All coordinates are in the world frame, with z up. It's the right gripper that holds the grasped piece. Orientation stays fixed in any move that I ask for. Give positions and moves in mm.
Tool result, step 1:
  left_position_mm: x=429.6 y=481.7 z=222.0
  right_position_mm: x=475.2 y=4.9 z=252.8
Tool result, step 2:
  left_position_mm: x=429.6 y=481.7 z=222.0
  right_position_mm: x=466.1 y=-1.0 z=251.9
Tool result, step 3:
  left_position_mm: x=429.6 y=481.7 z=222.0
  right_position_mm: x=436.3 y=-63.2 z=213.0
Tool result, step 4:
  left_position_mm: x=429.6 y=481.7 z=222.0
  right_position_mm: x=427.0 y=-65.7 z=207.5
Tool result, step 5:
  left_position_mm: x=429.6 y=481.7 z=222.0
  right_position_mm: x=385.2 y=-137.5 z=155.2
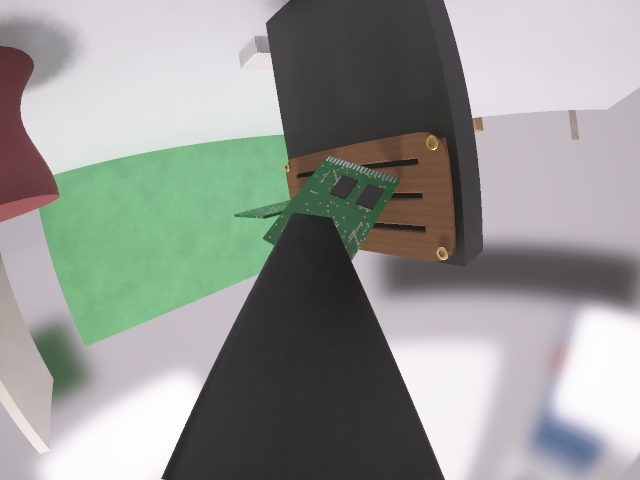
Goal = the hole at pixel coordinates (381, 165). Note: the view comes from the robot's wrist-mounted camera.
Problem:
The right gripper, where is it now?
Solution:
x=385.2 y=-137.5 z=155.2
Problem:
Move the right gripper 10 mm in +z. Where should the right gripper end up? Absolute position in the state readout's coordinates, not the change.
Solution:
x=385.2 y=-137.5 z=165.2
